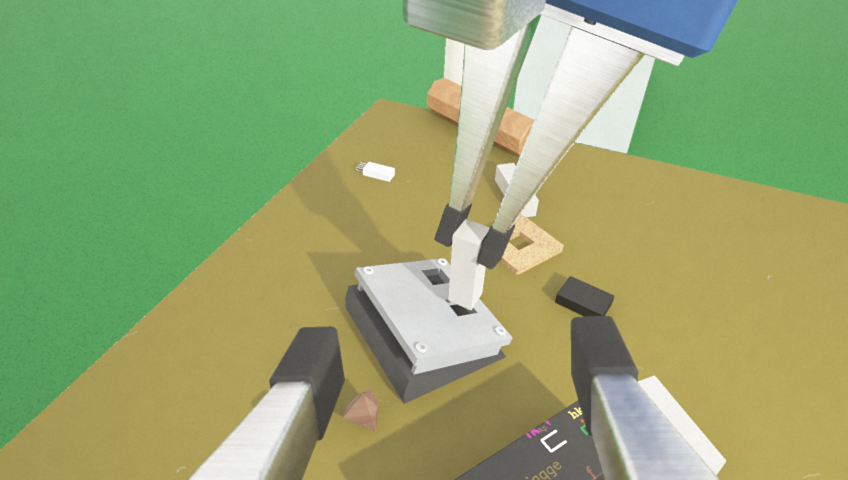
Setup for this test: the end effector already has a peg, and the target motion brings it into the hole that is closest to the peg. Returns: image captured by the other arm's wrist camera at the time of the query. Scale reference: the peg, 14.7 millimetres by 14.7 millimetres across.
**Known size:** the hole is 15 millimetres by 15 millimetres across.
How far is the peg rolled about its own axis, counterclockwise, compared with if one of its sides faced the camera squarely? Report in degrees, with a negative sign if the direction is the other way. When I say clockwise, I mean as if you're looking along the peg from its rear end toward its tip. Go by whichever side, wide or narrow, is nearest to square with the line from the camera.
-22
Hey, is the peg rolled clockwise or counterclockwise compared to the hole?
counterclockwise
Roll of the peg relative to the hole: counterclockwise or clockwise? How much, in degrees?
counterclockwise, 32 deg
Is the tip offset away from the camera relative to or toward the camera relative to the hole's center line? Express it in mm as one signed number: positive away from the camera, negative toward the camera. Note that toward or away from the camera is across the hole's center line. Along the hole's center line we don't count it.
-2
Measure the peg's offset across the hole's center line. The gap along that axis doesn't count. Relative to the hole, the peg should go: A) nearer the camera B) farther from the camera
B
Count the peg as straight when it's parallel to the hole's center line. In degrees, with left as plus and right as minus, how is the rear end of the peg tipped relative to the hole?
+10°
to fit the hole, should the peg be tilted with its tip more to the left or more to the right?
left
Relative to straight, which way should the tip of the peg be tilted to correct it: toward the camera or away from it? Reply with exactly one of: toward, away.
toward
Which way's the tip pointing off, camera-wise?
Away from the camera.
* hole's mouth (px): [461, 306]
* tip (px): [465, 296]
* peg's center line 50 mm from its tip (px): [471, 235]
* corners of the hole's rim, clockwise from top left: [444, 299], [464, 296], [477, 312], [457, 316]
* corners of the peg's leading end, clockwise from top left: [459, 283], [482, 293], [471, 310], [448, 300]
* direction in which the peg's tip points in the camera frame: [-0.01, 0.71, 0.70]
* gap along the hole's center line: 9 mm
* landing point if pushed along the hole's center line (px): [460, 308]
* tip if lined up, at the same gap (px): [465, 294]
